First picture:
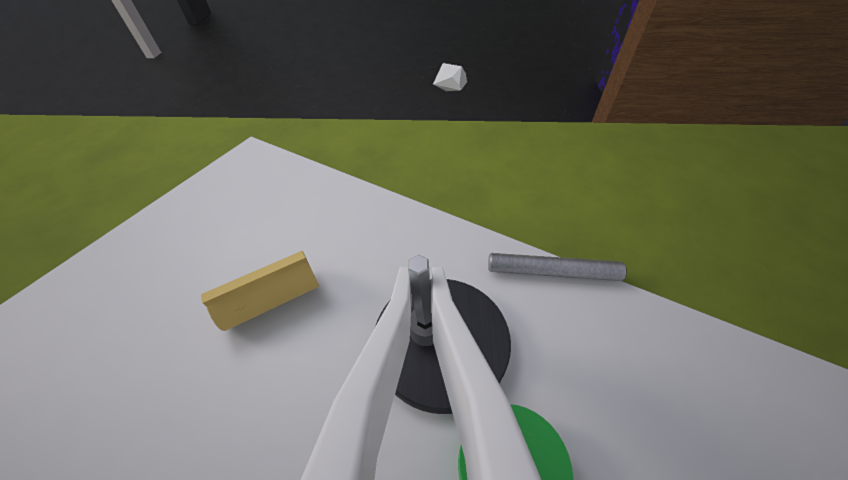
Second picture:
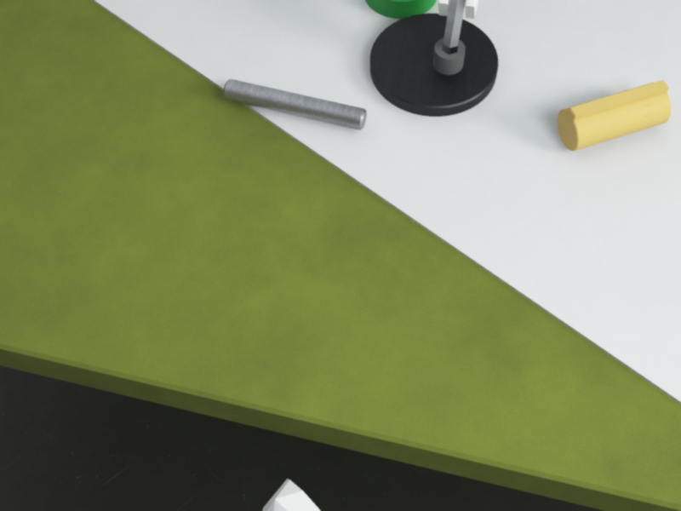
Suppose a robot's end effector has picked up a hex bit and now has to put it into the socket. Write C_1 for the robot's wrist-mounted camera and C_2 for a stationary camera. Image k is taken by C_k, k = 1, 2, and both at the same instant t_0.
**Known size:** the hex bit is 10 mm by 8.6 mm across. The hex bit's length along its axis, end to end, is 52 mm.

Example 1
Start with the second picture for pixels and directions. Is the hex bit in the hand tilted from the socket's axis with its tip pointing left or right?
left
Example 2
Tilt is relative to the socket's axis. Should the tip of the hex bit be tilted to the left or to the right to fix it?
The tip should be tilted to the right.
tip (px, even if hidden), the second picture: (450, 42)
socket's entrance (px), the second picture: (449, 48)
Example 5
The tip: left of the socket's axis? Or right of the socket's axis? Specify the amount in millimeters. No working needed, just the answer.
right, 0.1 mm
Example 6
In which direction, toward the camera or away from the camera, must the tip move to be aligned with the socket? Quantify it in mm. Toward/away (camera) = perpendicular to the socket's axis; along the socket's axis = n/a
0.0 mm
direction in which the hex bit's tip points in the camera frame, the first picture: [0.06, 0.60, 0.80]
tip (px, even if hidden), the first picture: (425, 316)
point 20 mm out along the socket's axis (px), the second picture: (452, 23)
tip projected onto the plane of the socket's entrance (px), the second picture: (450, 48)
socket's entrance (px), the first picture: (425, 320)
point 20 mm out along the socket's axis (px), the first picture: (424, 302)
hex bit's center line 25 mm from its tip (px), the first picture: (422, 294)
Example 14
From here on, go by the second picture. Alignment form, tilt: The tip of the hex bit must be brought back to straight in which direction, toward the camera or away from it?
The tip must be brought back 2.4° away from the camera.
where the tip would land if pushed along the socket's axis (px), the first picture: (425, 320)
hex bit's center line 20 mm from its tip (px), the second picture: (455, 16)
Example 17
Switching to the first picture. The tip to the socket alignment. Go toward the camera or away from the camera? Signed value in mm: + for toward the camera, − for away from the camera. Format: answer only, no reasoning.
0.0
